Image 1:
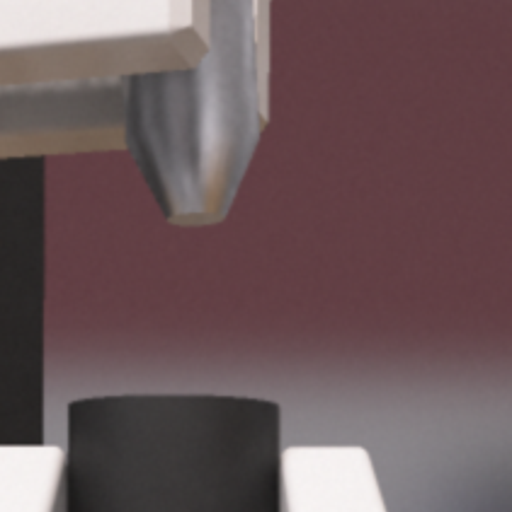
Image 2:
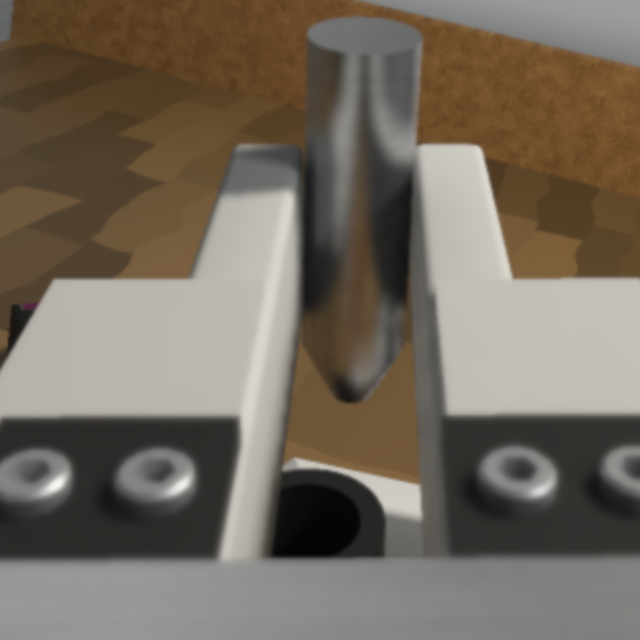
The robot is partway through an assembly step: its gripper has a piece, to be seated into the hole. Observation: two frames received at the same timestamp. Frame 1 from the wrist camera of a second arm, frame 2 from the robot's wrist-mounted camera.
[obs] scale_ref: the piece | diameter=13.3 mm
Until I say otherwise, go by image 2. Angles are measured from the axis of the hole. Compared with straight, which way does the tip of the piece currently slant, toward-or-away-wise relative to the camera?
Away from the camera
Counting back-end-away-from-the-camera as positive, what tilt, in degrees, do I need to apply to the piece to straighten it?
2 degrees
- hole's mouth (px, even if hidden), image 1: [173, 406]
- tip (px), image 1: [196, 219]
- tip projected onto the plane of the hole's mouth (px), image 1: [195, 398]
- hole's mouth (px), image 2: [305, 521]
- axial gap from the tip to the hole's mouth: 18 mm
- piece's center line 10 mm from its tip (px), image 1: [191, 120]
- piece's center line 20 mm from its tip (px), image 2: [356, 256]
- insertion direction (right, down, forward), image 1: [-0.01, 0.99, -0.12]
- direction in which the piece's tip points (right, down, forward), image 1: [0.04, 0.99, -0.11]
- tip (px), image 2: [351, 389]
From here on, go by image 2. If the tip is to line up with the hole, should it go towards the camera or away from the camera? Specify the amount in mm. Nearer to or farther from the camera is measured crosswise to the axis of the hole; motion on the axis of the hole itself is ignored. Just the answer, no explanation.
4 mm towards
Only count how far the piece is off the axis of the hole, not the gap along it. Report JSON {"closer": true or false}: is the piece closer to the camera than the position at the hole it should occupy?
{"closer": false}
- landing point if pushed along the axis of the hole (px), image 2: [350, 500]
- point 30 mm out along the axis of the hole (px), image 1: [175, 120]
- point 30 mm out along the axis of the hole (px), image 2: [303, 324]
